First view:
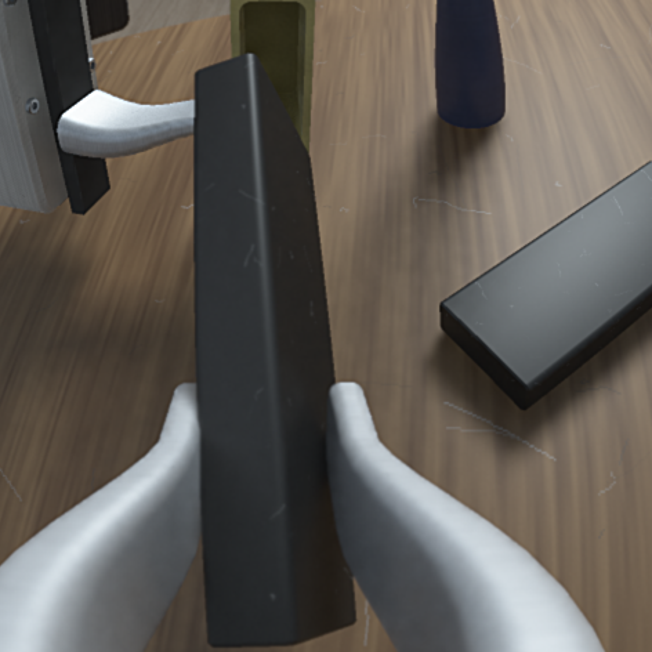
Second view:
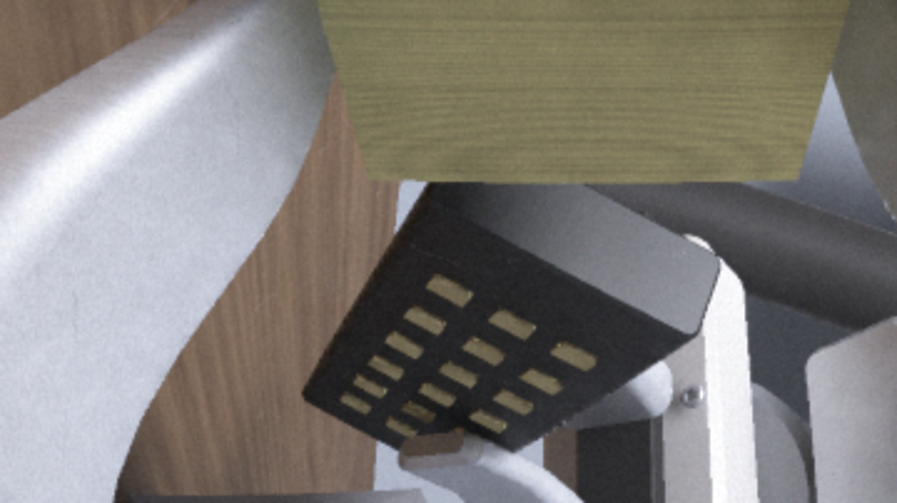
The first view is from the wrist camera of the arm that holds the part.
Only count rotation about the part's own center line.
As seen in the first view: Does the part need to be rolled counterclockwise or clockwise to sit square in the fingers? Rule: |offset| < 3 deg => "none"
clockwise
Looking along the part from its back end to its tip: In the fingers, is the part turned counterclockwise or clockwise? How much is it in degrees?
20 deg counterclockwise
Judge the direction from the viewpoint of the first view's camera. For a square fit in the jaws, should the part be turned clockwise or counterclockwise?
clockwise
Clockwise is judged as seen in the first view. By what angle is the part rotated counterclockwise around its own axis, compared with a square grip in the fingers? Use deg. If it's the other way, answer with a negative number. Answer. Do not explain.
20
